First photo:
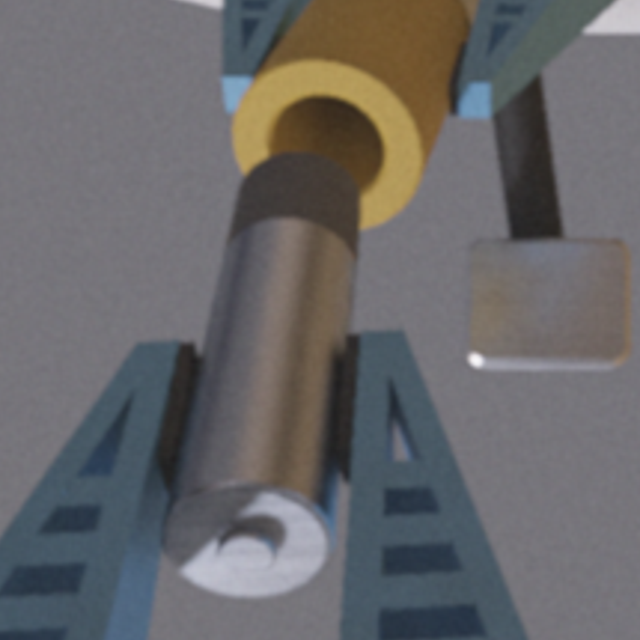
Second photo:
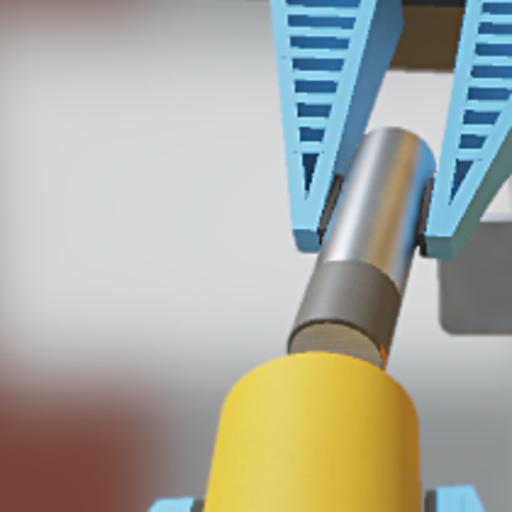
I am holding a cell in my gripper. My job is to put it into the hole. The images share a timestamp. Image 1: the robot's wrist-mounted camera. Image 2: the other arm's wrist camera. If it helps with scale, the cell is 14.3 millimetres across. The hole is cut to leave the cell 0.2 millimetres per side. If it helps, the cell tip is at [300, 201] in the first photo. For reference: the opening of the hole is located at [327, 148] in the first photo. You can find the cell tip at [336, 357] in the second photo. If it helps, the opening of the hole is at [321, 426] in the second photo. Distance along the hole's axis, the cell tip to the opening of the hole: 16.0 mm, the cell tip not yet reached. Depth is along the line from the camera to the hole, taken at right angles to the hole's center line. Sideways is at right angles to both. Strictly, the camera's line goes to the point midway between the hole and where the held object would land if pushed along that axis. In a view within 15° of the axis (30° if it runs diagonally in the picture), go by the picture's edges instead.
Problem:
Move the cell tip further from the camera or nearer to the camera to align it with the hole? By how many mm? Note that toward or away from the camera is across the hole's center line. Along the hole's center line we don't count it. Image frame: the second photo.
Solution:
1 mm nearer
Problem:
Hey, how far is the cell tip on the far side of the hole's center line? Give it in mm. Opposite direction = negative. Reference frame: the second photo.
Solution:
1
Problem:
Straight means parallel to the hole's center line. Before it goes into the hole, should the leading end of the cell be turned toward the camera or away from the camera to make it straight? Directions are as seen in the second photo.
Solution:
toward
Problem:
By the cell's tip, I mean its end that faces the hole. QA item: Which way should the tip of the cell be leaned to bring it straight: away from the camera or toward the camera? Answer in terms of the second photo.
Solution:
The tip should be leaned 6° toward the camera.
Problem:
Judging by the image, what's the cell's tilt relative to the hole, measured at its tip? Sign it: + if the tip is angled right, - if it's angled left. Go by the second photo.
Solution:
-9°
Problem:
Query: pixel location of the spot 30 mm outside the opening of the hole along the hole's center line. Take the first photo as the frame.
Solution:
[254, 279]
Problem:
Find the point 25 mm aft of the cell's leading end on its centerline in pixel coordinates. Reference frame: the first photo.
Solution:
[278, 345]
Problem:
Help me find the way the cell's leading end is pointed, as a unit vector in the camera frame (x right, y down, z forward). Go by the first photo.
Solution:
[-0.06, -0.55, 0.84]
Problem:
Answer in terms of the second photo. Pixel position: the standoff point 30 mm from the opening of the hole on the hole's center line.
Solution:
[330, 292]
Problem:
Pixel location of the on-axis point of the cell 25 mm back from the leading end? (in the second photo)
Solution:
[369, 249]
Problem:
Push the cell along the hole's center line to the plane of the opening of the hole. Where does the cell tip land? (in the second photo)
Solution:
[331, 434]
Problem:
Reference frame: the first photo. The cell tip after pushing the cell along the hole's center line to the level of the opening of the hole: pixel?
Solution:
[335, 138]
